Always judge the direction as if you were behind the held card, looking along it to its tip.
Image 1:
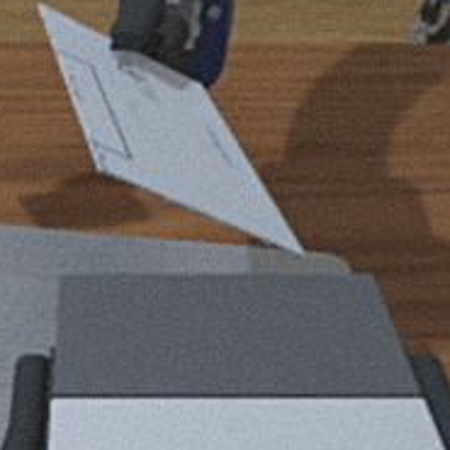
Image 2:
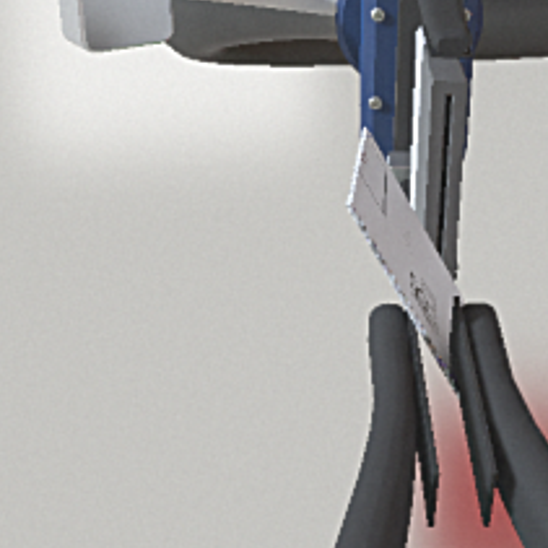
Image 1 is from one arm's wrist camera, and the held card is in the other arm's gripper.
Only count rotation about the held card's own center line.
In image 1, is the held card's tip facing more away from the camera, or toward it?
Toward

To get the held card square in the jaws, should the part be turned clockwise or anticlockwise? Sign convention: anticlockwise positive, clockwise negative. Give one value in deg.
-29.7
